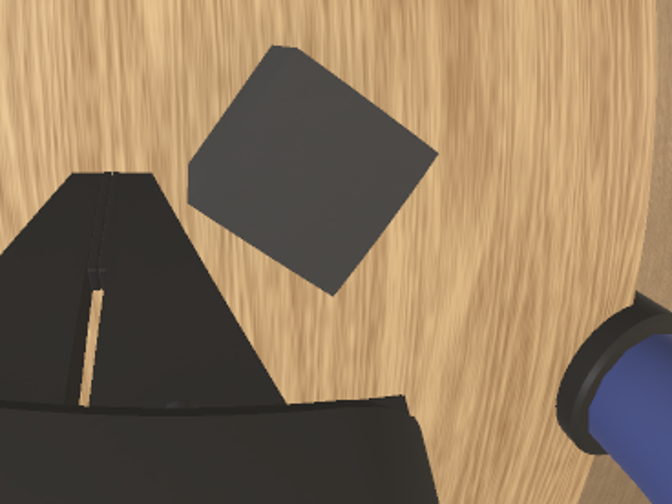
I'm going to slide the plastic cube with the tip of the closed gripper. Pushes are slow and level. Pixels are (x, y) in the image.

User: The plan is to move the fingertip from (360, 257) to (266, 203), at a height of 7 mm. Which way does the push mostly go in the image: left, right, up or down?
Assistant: left

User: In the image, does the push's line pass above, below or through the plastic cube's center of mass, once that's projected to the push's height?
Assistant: Below it

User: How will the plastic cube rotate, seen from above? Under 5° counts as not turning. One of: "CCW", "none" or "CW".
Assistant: CW
